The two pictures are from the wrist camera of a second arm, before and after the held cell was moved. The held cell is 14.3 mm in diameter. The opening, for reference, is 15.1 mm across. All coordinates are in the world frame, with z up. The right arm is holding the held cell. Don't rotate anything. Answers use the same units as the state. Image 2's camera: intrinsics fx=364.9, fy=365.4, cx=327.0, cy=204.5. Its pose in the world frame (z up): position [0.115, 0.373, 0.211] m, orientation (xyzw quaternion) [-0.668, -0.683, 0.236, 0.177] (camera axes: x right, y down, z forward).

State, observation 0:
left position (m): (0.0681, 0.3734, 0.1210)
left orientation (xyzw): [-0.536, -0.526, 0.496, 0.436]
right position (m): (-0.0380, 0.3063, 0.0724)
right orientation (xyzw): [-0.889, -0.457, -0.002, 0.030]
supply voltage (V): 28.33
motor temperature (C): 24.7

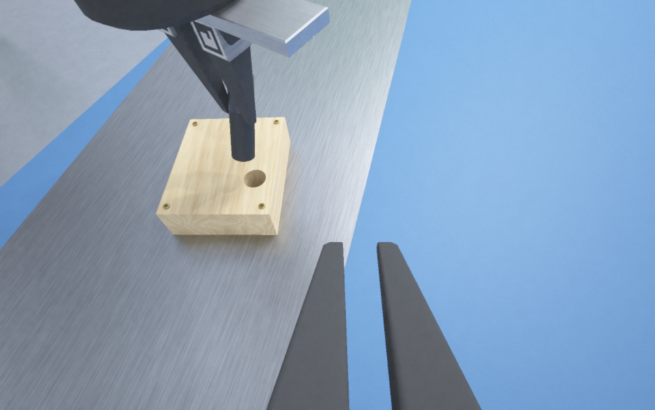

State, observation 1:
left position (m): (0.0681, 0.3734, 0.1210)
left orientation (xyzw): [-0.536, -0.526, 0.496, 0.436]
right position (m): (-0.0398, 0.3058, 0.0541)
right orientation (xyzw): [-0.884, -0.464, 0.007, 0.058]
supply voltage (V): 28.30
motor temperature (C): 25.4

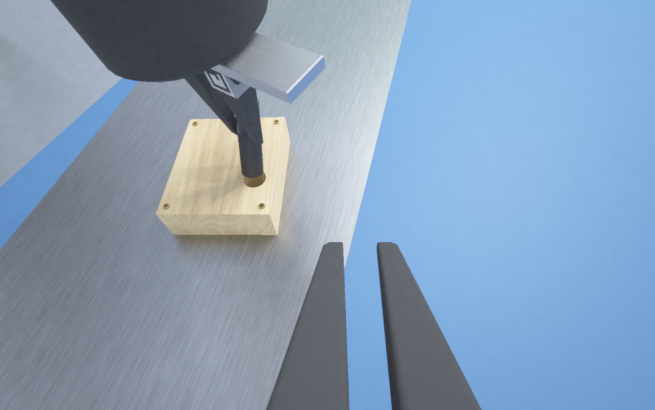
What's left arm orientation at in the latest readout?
[-0.536, -0.526, 0.496, 0.436]
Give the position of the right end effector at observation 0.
(-0.0380, 0.3063, 0.0724)
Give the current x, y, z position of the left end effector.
(0.0681, 0.3734, 0.1210)
